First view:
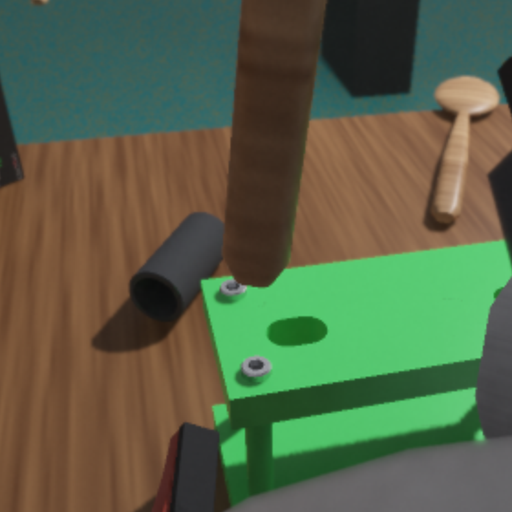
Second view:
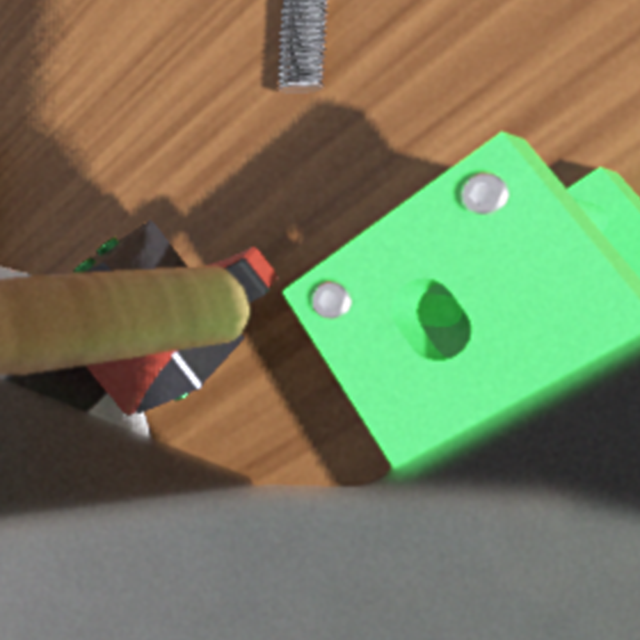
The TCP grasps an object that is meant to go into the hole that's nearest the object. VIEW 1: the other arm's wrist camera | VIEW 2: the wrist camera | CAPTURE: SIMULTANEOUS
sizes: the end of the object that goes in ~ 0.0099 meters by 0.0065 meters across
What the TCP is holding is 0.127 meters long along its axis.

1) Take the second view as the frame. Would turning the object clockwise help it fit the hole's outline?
No.
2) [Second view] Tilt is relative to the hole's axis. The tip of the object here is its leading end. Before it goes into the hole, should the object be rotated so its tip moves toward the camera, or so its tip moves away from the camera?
It should be rotated so its tip moves toward the camera.
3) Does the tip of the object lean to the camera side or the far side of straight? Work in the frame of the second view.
It leans to the far side, by 5°.
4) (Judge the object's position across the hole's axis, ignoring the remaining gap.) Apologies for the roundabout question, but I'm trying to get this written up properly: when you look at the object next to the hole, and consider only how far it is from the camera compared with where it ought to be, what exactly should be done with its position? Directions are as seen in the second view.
Move it closer to the camera
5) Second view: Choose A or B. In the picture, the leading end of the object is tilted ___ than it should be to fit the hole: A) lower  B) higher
B
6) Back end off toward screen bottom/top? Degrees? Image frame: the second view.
Toward screen bottom, 5°
